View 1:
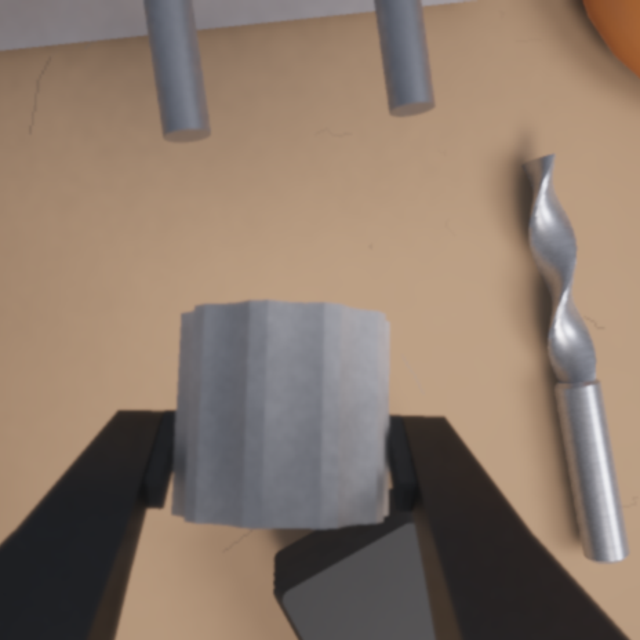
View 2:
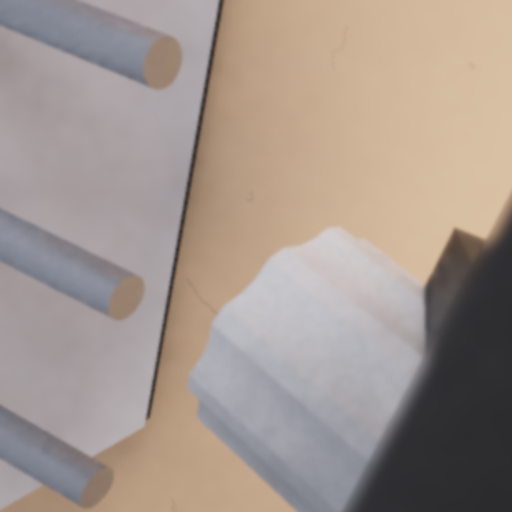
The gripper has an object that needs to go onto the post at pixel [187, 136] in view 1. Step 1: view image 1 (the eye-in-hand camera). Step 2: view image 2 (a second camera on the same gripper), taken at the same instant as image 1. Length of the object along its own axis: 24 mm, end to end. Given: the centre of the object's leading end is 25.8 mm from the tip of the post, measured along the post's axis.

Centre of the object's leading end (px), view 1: (286, 318)
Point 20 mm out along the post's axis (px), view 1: (208, 285)
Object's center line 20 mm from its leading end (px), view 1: (282, 480)
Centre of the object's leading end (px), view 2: (285, 327)
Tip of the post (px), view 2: (127, 297)
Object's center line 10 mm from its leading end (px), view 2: (351, 383)
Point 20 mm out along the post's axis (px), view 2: (256, 362)
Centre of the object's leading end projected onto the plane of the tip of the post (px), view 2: (101, 239)
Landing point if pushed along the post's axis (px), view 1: (258, 114)
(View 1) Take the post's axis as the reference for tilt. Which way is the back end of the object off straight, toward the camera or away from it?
Toward the camera, by 9°.
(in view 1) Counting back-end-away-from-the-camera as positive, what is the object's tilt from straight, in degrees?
-9 degrees
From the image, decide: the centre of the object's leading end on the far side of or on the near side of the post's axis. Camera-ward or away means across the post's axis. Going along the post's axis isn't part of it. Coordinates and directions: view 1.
Near side
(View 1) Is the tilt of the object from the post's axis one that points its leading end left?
No
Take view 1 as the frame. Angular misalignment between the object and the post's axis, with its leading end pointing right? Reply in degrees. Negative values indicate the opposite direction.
10
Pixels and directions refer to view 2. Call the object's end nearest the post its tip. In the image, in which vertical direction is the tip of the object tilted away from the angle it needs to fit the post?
Up
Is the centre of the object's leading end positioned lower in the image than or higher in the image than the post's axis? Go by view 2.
Higher
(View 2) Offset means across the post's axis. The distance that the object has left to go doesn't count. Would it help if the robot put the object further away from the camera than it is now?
Yes
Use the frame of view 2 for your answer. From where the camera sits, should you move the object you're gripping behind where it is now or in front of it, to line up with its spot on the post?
Behind
